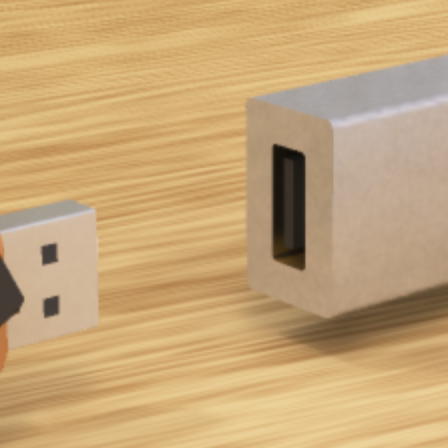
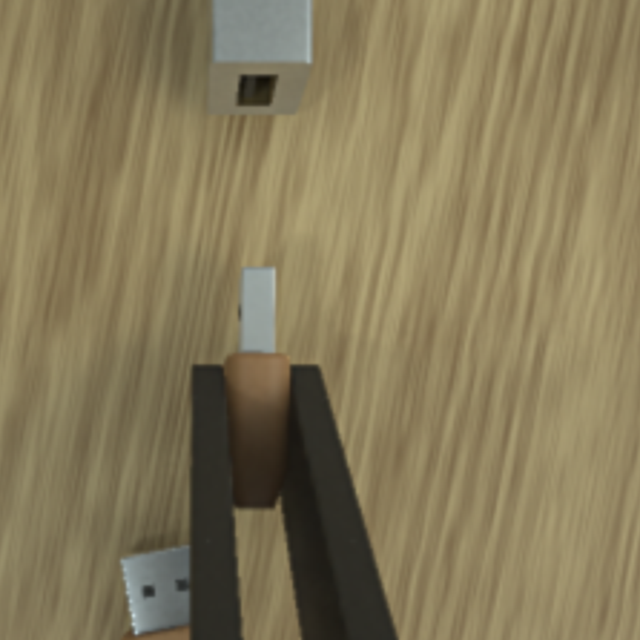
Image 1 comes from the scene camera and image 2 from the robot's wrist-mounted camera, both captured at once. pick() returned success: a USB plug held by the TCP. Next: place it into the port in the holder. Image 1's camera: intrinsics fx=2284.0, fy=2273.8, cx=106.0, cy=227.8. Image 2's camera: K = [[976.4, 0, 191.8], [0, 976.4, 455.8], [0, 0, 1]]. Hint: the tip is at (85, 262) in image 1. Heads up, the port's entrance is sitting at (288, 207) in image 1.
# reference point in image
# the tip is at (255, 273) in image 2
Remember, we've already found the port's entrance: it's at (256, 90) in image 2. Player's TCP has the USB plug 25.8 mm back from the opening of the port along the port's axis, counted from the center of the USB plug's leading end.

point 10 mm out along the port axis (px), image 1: (212, 226)
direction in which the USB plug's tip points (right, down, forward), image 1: [0.81, -0.20, 0.56]
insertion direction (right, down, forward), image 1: [0.80, -0.20, 0.56]
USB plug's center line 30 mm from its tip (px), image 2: (254, 483)
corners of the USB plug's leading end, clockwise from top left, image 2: (241, 265), (274, 266), (268, 280), (237, 280)
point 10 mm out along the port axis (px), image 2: (256, 161)
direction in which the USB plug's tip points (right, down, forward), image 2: [0.00, -1.00, -0.02]
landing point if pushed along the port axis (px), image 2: (256, 91)
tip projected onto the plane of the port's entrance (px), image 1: (288, 210)
